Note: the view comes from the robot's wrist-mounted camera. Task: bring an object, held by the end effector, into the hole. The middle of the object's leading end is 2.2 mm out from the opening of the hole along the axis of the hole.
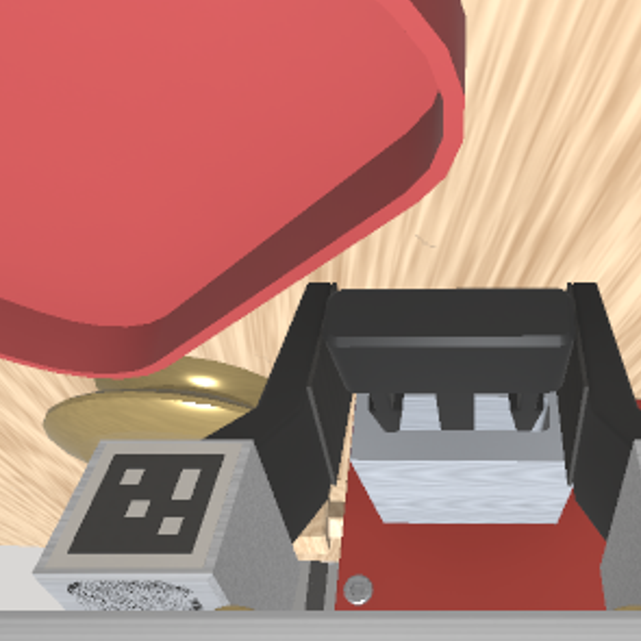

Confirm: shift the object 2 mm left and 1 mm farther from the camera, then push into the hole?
Not yet. That move goes the wrong way. Move the object 2 mm right and 1 mm farther from the camera. Then guide it straight in.
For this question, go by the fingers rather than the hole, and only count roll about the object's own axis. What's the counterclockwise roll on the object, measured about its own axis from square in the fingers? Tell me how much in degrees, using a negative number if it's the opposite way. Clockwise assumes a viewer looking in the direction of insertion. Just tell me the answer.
0.0
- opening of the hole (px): (467, 413)
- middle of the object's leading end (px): (457, 415)
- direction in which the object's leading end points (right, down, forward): [0.01, 0.45, 0.89]
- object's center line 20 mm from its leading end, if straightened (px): (454, 367)
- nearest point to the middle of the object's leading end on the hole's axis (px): (467, 408)
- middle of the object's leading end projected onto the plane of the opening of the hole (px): (458, 420)
